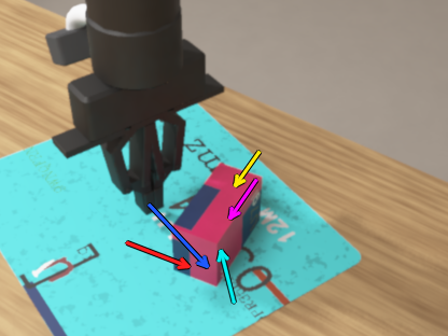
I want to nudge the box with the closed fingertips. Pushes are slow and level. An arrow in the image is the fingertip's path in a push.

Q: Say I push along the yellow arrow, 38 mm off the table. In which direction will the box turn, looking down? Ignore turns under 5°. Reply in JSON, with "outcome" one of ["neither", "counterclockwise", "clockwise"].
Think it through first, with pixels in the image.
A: The push goes from [259, 152] to [235, 185].
In the image, it goes mostly down.
The center of mass is at [218, 223]. Projected to the push's height, it's at [218, 208].
The push's line passes through the center of mass.
Pushing down, through the center of mass, slides it with almost no turn.
Answer: {"outcome": "neither"}
